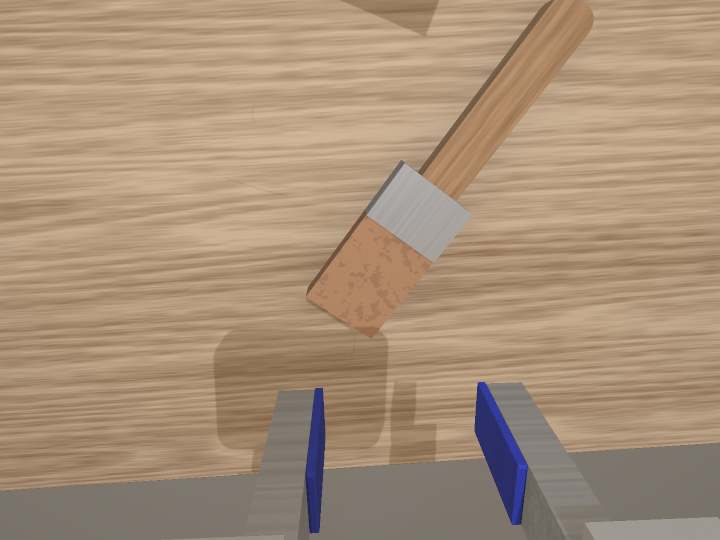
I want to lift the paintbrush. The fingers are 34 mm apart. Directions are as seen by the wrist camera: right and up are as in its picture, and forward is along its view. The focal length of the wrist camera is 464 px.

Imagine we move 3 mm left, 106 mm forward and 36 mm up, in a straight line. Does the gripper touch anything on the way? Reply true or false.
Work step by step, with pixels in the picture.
Path of the gripper's tip: (400, 409) to (373, 259)
Height above the table: 113 mm to 1 mm
After 101 mm, a finger hits the paintbrush at (419, 252).
Answer: true
